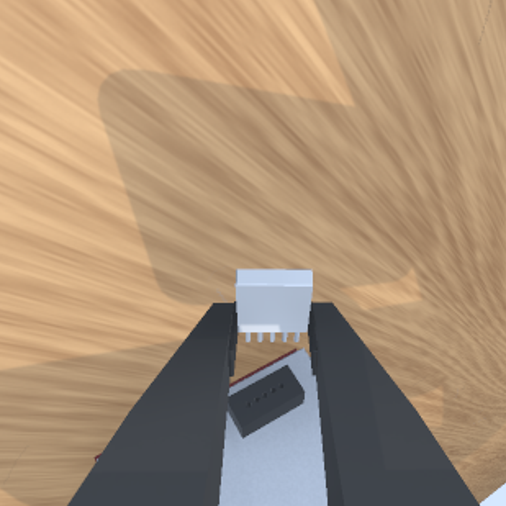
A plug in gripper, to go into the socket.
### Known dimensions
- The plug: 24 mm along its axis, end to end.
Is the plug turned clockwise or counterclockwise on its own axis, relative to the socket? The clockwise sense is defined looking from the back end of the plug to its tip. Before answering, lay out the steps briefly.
Across its tip, its midline runs from [245, 340] to [298, 340]
Matched to the socket, that would run from [249, 352] to [294, 328]
So it's rolled about 30° clockwise
Final answer: Clockwise
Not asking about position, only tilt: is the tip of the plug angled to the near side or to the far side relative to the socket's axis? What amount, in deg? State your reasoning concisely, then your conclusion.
If it were straight, the plug would be seen about 29° from end-on
It's seen about 27° from end-on
Its back end leans 29 - 27 = 2° to the near side, so its tip points to the far side
Final answer: Far side, 2°
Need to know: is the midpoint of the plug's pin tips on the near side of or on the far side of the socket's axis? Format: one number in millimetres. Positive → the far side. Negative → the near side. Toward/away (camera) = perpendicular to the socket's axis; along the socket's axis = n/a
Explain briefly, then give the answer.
Tip at [272, 340], socket at [265, 394]
Gap along the axis ≈ 39.5 mm
Pushed straight in, it lands at [271, 414]
Its miss has a component of 19.5 px to the near side
Scale that way ≈ 3.69 px/mm
Offset = 19.5 / 3.69 = 5.3 mm
Final answer: -5.3
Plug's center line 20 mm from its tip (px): [273, 289]
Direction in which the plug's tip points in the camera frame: [-0.02, 0.64, 0.77]
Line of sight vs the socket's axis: 24°
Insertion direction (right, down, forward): [-0.01, 0.66, 0.75]
